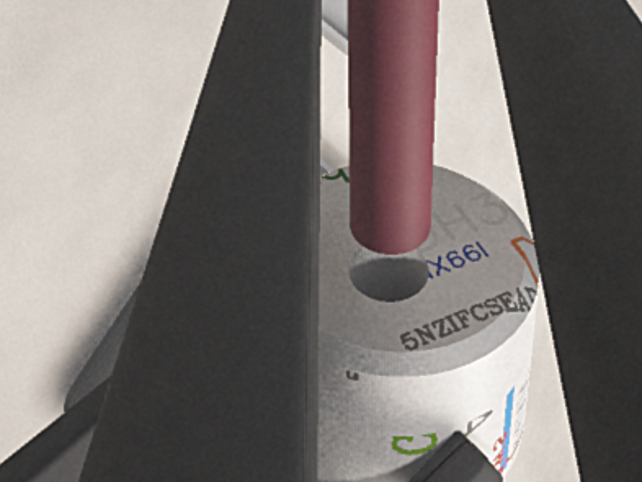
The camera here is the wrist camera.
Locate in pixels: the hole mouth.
(388, 270)
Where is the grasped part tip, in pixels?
(390, 224)
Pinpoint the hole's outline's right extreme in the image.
(429, 271)
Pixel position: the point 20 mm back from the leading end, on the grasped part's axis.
(391, 122)
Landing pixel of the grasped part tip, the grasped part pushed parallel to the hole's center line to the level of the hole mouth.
(389, 278)
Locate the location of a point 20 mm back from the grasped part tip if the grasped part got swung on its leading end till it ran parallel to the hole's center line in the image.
(391, 122)
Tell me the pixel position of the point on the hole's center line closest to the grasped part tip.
(389, 216)
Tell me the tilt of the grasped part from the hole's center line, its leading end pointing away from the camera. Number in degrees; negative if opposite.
0
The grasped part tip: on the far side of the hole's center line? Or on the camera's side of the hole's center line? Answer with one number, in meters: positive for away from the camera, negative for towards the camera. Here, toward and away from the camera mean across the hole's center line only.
-0.0017
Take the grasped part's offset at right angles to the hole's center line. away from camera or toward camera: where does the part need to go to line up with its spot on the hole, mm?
away from camera, 1.7 mm
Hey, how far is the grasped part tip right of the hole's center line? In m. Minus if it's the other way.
0.0001
